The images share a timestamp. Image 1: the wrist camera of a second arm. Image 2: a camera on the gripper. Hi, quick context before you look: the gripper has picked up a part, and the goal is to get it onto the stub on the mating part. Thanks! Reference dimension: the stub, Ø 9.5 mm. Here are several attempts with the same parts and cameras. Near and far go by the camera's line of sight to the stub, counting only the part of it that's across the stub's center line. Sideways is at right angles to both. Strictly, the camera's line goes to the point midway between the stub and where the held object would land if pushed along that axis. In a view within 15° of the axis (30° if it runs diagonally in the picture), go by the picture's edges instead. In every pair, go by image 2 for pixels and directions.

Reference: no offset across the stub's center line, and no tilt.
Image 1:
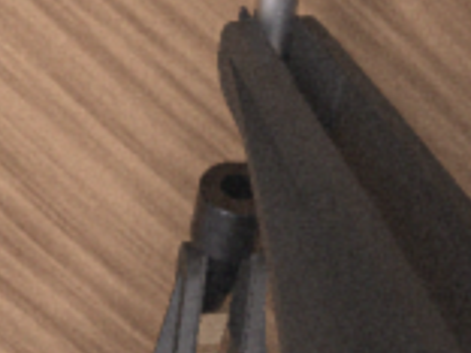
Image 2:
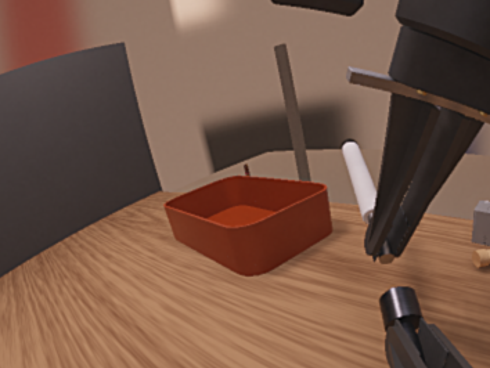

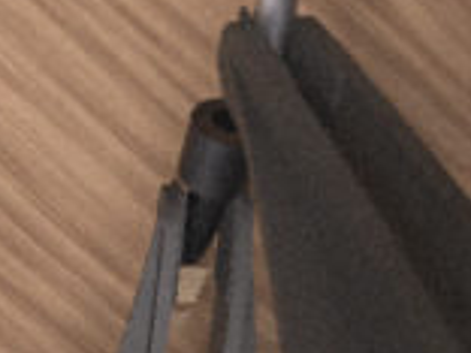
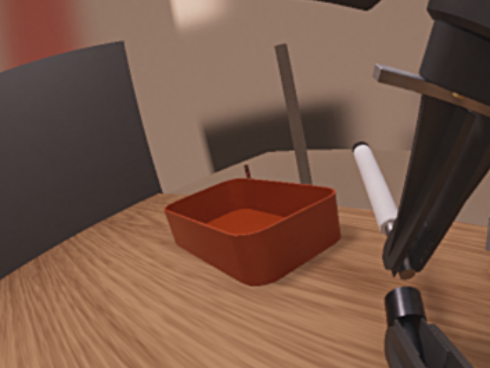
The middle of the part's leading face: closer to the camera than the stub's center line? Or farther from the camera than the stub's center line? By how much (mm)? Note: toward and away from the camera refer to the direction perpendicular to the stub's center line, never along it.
4 mm farther
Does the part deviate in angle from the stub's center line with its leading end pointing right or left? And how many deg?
4° right
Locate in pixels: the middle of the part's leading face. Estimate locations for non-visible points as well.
(402, 298)

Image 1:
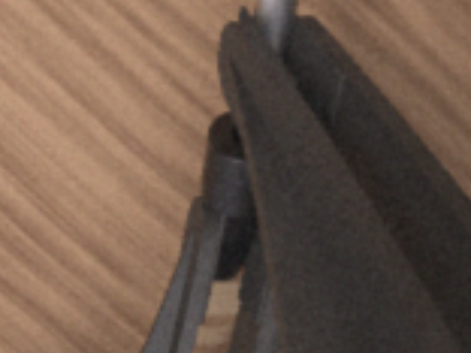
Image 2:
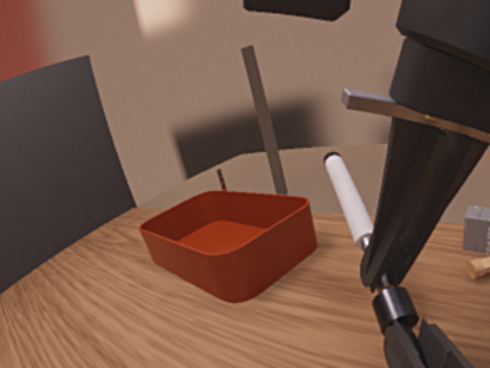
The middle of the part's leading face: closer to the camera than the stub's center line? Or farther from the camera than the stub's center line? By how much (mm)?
4 mm closer
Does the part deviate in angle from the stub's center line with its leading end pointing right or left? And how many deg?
2° left
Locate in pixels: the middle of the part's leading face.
(389, 298)

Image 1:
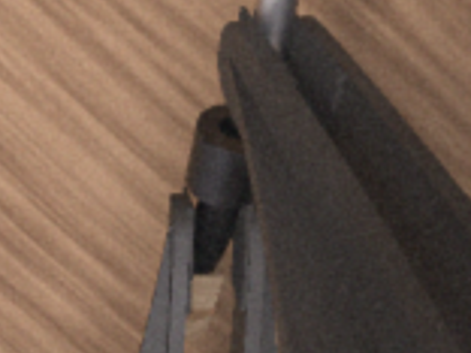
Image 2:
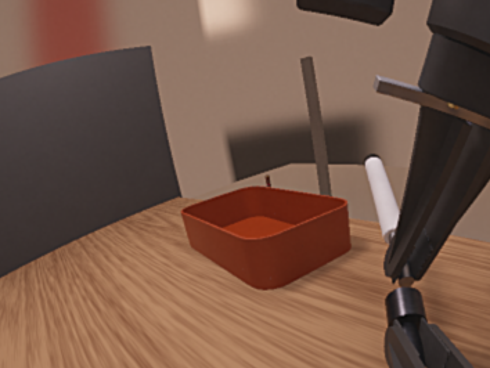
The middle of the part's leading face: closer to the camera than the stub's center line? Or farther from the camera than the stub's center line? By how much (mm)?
1 mm farther
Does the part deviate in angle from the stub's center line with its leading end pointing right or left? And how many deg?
1° right
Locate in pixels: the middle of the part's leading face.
(403, 299)

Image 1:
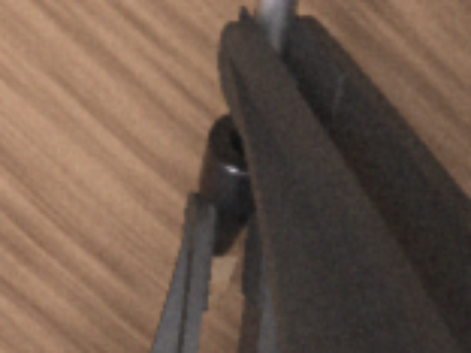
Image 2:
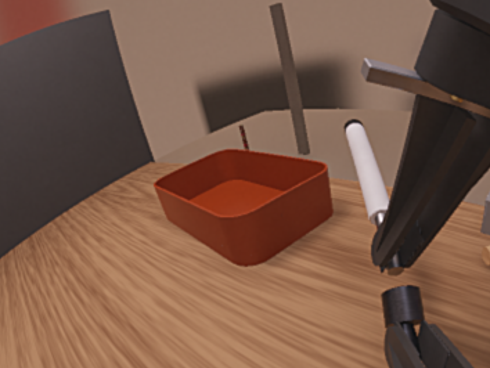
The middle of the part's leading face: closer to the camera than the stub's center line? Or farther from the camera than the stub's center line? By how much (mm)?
0 mm
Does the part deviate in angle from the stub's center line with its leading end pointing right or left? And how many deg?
4° right
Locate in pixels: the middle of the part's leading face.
(400, 291)

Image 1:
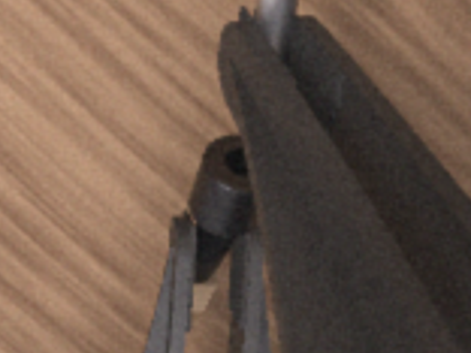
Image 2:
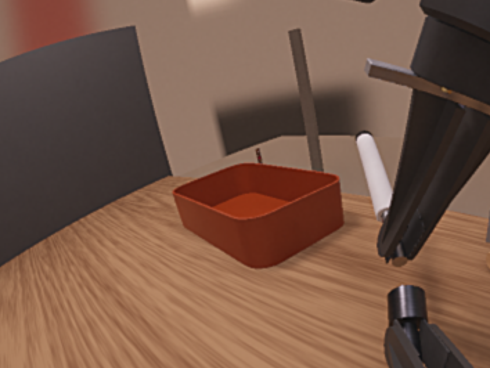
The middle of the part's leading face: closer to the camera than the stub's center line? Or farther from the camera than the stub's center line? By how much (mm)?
2 mm farther
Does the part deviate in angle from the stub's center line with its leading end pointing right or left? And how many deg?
6° right
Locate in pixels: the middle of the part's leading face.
(406, 294)
